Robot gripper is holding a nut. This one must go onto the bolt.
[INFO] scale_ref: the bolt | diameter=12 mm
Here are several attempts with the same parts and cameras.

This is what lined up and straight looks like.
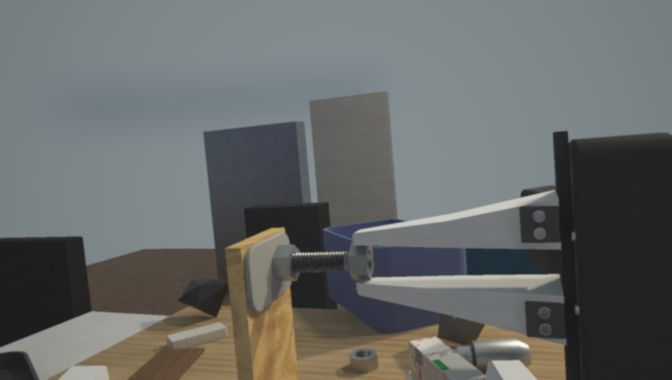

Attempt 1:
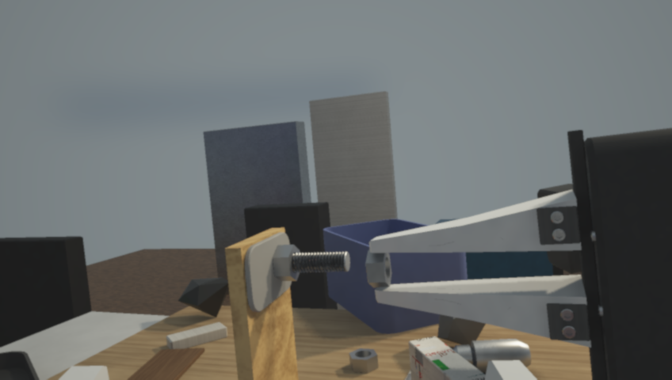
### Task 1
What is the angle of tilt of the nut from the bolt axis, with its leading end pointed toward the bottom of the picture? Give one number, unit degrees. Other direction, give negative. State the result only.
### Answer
+2
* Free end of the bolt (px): (347, 261)

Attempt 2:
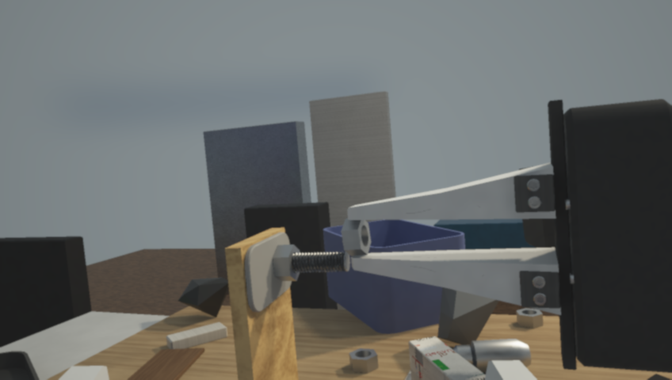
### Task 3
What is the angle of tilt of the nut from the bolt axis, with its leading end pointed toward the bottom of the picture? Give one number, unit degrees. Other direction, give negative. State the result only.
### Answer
+3
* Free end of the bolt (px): (347, 261)

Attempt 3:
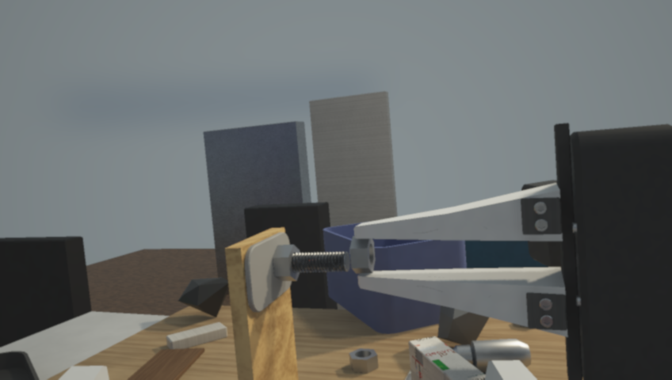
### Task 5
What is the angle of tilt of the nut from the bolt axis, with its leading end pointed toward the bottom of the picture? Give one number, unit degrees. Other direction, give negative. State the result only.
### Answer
0
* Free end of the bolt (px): (347, 261)

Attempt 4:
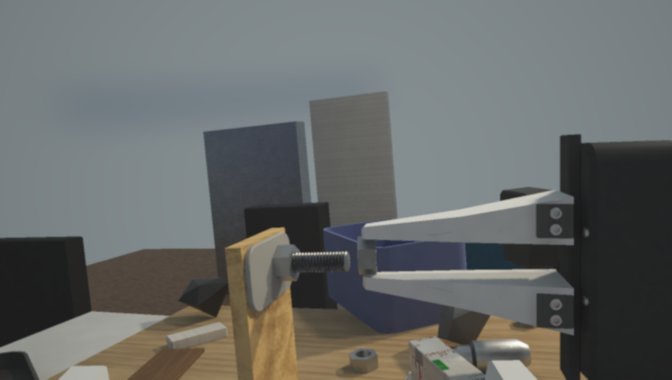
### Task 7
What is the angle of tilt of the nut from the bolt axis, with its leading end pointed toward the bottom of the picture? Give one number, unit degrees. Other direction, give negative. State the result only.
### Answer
-1
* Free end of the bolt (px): (347, 261)

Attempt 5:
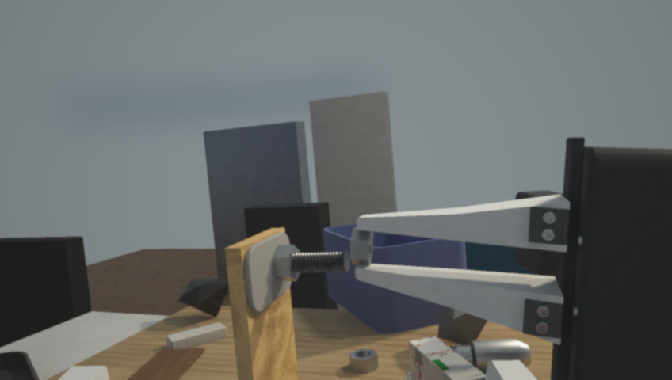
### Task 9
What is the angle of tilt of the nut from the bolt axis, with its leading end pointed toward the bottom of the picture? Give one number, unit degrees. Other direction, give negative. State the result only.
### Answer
-5
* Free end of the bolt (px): (347, 261)

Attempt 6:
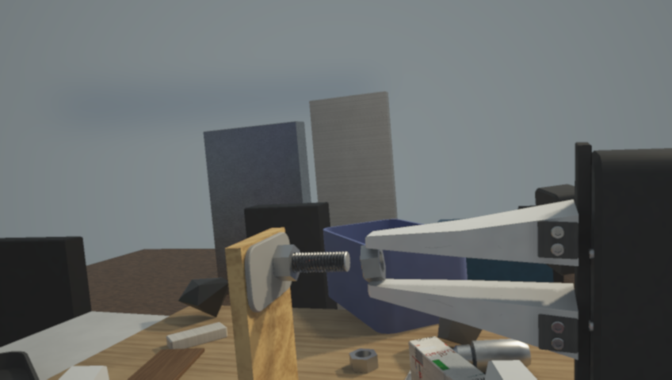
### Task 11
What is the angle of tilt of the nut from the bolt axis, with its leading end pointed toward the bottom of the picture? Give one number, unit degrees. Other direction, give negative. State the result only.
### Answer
+6
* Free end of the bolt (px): (347, 261)

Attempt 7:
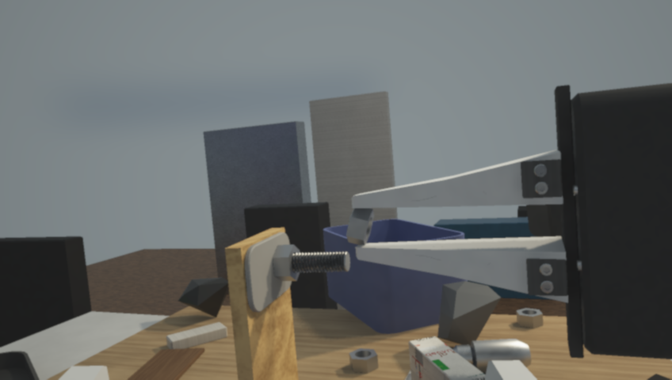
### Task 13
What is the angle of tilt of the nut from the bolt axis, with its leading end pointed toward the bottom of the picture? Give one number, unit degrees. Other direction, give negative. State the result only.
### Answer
-16
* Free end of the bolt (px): (347, 261)
